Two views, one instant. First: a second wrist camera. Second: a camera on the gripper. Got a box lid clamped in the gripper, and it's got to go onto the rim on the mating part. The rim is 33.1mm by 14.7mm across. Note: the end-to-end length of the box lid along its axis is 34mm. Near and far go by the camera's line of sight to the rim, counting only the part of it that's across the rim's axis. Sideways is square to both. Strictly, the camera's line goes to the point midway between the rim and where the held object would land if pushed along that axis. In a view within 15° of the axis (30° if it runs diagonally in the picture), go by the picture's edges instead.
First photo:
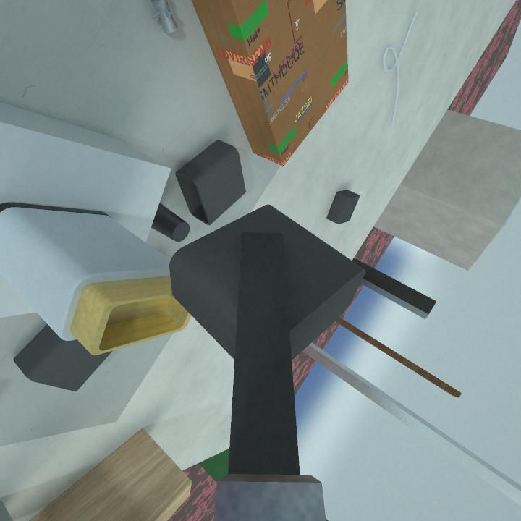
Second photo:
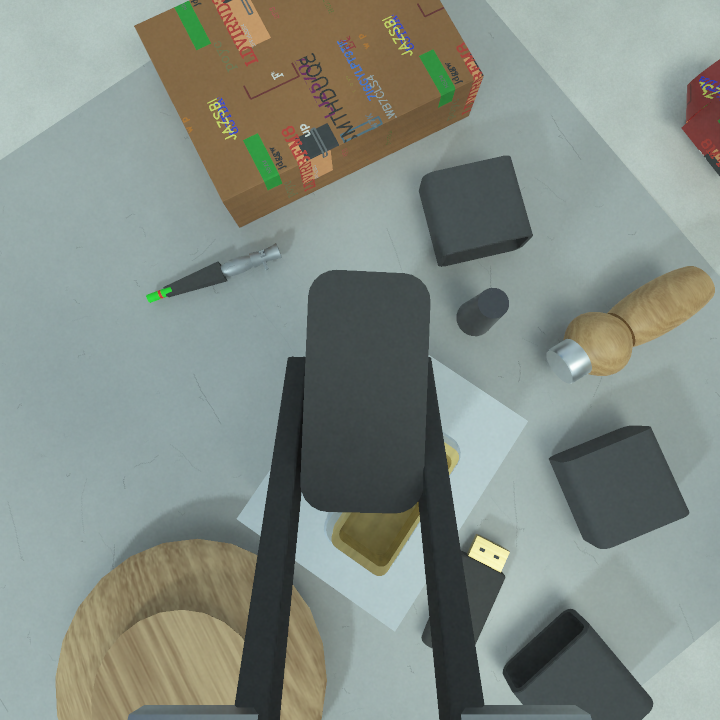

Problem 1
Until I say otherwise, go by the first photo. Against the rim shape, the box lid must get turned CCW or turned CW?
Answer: CW

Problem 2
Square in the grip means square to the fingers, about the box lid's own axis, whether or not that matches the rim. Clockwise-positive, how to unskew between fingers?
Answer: -2°

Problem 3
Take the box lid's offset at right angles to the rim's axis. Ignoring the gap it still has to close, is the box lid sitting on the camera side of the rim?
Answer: No

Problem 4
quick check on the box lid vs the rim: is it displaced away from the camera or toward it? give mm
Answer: away from the camera, 4.4 mm

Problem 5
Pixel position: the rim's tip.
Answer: (152, 318)

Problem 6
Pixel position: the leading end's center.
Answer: (225, 249)

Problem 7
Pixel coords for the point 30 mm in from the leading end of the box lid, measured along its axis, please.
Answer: (302, 314)

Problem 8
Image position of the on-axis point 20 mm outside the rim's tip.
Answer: (204, 363)

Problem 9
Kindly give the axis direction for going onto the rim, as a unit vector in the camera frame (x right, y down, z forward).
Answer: [-0.77, -0.47, 0.44]

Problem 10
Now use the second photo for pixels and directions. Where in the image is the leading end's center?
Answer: (355, 382)

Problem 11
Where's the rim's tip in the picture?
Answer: (395, 497)

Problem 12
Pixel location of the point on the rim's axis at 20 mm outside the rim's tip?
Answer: (403, 517)

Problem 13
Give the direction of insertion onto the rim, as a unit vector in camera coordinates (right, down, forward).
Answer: [0.00, 0.11, 0.99]

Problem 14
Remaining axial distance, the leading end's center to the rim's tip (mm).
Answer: 2.4 mm

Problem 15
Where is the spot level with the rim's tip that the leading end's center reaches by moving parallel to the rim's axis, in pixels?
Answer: (355, 382)

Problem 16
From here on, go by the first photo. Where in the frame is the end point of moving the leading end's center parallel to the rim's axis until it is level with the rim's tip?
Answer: (219, 245)

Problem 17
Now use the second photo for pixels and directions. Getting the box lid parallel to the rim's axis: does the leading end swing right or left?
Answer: Right

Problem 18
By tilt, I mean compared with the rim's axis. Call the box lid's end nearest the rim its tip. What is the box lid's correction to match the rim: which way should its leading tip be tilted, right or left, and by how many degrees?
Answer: Right, 3 degrees
